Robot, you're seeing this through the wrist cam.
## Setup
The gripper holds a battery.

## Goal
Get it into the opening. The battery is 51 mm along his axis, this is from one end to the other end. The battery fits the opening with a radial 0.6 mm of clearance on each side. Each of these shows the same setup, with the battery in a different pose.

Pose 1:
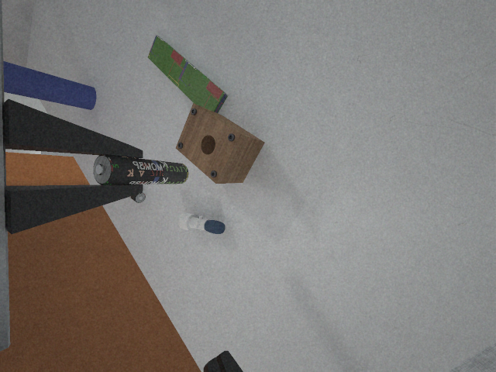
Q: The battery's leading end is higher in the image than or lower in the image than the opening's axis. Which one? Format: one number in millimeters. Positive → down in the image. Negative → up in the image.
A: 23.3

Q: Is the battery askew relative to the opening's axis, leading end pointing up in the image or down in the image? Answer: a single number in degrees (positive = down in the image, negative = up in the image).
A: 2

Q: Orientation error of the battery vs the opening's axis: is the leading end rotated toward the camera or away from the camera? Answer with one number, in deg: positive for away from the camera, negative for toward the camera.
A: 8
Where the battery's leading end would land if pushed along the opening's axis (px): (205, 174)

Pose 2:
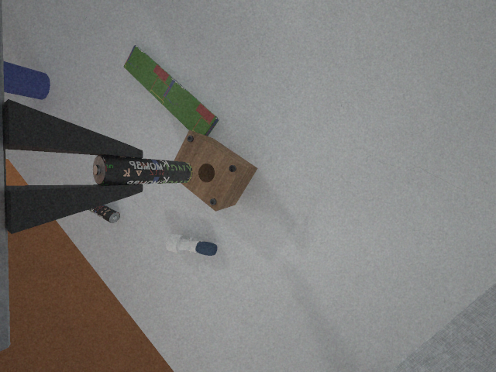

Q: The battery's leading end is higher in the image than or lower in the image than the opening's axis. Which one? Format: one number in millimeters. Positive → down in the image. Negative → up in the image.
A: 0.1

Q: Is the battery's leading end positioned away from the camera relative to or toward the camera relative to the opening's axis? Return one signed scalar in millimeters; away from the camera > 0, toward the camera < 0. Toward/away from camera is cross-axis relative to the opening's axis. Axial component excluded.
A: -0.1

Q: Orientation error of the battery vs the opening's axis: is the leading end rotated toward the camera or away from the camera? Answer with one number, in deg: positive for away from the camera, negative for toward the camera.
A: -11
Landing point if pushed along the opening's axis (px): (206, 173)

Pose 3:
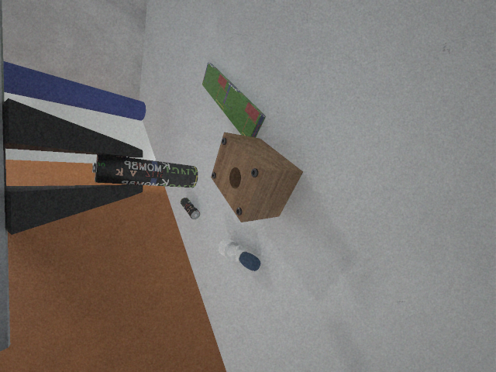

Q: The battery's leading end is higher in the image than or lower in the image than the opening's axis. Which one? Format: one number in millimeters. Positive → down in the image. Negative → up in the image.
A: -0.4

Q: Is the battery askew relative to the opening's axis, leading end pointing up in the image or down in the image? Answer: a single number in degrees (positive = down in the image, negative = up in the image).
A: 4

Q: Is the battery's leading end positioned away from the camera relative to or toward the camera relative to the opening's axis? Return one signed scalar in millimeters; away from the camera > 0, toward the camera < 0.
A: 6.0

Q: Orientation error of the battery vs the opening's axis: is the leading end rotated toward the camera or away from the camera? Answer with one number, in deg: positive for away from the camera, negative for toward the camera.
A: 3
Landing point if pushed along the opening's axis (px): (230, 177)
